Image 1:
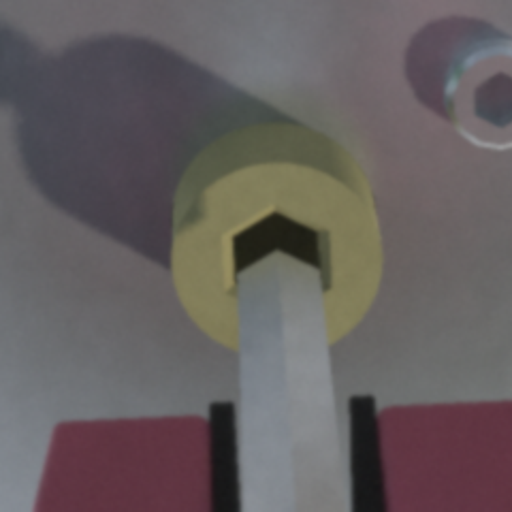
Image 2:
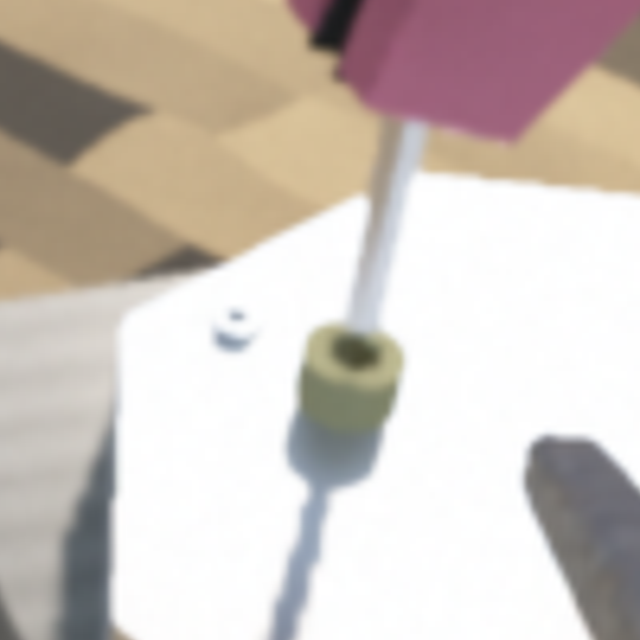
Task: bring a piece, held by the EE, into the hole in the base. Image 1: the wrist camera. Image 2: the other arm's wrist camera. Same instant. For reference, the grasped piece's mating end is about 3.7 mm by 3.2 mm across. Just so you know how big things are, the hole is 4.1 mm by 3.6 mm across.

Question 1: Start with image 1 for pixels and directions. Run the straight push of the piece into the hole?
Yes. It's lined up and straight, so push it straight in.
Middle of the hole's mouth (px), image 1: (277, 261)
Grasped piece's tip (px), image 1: (279, 291)
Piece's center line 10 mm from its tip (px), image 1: (287, 410)
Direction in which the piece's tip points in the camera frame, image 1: [0.00, -0.26, 0.97]
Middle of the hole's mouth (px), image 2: (355, 351)
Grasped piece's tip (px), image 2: (361, 321)
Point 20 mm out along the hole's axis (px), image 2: (401, 137)
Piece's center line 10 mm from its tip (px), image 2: (385, 215)
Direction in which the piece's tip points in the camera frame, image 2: [-0.06, 0.82, 0.56]
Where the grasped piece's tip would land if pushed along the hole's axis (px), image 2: (355, 351)
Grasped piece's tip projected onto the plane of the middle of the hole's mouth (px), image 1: (276, 260)
